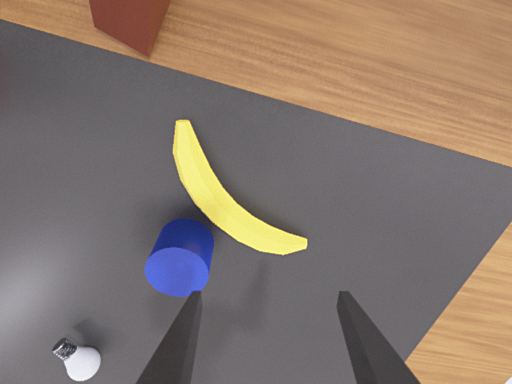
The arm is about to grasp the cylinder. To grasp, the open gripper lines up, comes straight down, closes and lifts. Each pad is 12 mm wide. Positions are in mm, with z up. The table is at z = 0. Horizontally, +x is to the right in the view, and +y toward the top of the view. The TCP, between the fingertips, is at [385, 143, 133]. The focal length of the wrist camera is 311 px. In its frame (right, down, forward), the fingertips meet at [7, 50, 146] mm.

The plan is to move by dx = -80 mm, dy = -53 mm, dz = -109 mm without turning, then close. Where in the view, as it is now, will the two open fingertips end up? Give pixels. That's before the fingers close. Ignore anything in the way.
[130, 248] and [205, 248]

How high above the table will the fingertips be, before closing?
24 mm

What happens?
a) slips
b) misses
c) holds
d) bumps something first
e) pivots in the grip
d

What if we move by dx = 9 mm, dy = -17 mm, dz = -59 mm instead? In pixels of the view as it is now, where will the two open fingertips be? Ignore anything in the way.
[230, 249] and [326, 250]

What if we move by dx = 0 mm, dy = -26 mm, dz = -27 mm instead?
[211, 295] and [321, 296]

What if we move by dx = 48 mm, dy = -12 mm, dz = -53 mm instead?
[290, 249] and [389, 249]

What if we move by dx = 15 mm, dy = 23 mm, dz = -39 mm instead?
[235, 212] and [351, 213]

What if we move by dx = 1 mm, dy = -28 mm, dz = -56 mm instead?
[218, 265] and [313, 266]

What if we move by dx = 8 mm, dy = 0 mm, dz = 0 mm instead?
[218, 298] and [354, 298]

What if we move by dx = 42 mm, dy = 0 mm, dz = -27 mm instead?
[286, 259] and [401, 260]
